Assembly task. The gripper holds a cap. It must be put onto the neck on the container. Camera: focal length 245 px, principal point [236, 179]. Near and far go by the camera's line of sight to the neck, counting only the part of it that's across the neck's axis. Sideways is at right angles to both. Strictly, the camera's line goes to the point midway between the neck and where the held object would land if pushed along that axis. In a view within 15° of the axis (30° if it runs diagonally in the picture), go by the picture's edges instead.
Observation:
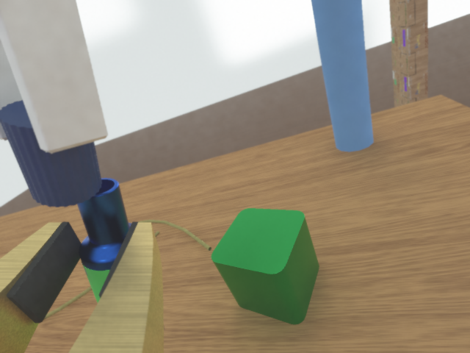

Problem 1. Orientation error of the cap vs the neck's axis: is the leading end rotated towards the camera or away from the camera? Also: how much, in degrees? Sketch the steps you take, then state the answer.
If it were straight, the cap would be seen about 67° from end-on
It's seen about 52° from end-on
Its tail end leans 67 - 52 = 15° towards the camera, so its leading end points away from the camera
Final answer: Away, 15°
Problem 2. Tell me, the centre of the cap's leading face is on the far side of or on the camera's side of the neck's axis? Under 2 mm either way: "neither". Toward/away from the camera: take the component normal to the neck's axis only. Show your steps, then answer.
Leading end at [68, 186], neck at [96, 186]
Gap along the axis ≈ 2.8 mm
Pushed straight on, it lands at [71, 194]
Its miss has a component of 1.0 px towards the camera
Scale that way ≈ 1.29 px/mm
Offset = 1.0 / 1.29 = 0.8 mm
Final answer: neither
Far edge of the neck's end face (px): [93, 179]
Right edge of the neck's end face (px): [118, 181]
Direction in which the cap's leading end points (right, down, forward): [-0.18, 0.78, 0.59]
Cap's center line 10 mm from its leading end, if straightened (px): [58, 156]
